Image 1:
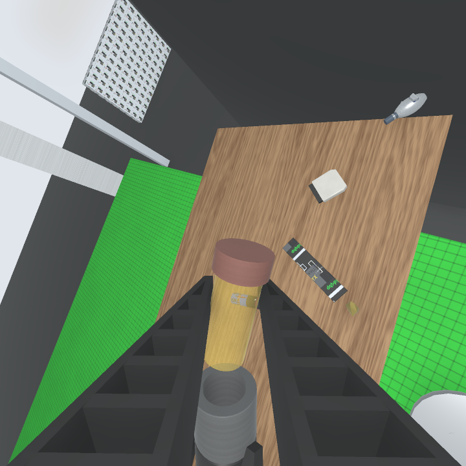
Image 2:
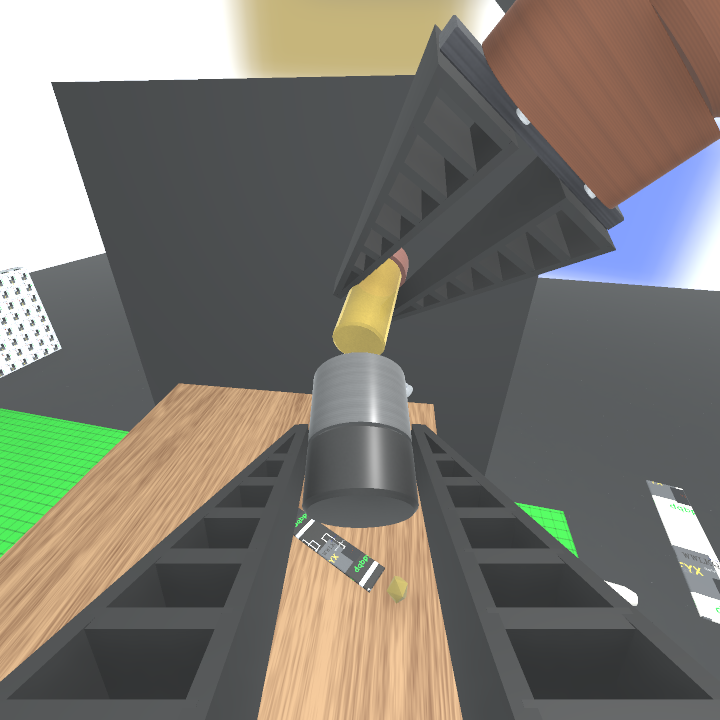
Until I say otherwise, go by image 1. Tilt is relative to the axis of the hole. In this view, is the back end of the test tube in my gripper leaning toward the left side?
No
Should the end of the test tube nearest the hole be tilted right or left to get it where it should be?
right
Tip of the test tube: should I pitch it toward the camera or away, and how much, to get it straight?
Toward, 7°
